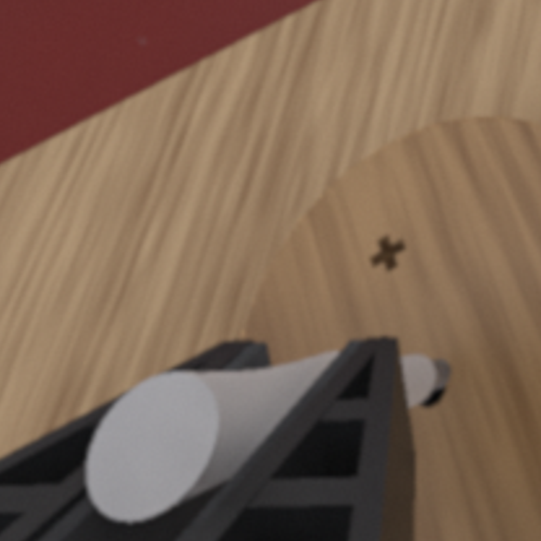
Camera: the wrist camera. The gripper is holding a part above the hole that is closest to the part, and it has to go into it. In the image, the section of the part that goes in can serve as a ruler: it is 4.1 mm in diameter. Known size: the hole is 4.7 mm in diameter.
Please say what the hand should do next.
Swing the part's tail end 4° to the far side, pivoting on its tip. Move the part 0.0019 m toward the bottom of the picture and 0.0014 m to the far side. Then slide it straight in.
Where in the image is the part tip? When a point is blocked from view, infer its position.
(438,373)
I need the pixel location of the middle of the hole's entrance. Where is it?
(430,389)
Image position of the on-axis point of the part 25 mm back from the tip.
(344,396)
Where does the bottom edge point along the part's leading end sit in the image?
(438,388)
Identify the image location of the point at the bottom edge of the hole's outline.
(430,406)
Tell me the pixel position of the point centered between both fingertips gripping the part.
(321,399)
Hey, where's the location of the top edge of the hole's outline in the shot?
(430,372)
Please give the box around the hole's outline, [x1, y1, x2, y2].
[415, 371, 445, 406]
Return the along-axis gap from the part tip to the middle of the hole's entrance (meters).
0.0003
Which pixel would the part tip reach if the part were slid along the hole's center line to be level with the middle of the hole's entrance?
(439,373)
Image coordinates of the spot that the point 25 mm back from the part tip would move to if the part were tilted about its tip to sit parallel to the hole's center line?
(330,396)
